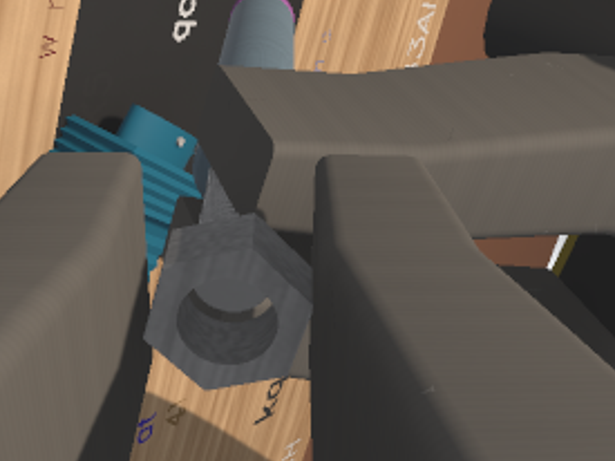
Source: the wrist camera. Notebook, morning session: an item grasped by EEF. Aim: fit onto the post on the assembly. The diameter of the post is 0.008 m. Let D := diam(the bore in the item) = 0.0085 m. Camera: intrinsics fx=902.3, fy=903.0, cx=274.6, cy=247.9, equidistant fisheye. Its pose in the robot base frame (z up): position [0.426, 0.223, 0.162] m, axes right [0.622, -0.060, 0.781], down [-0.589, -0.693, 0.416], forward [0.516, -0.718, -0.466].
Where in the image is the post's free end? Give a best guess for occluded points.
(232,277)

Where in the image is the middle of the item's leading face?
(231,282)

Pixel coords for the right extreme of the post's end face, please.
(274,282)

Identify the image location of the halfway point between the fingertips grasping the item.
(229,267)

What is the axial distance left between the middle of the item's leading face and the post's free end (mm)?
1 mm

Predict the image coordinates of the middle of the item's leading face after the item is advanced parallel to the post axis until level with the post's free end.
(232,276)

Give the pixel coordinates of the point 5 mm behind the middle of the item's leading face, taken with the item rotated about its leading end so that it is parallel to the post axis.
(228,311)

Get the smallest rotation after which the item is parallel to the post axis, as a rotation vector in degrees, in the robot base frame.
[0, 0, 0]

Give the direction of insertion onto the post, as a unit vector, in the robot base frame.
[0.74, -0.32, -0.60]

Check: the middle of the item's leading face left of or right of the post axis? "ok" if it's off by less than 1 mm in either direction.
ok
